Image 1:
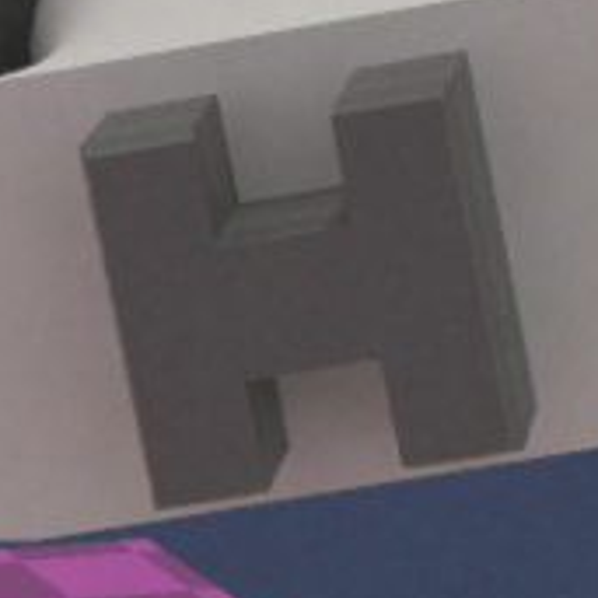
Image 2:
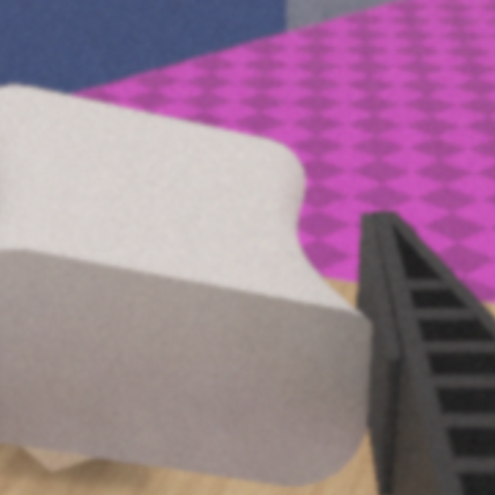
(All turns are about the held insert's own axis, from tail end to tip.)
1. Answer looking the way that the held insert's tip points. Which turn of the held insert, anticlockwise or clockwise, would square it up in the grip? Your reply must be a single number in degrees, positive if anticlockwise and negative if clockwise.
16
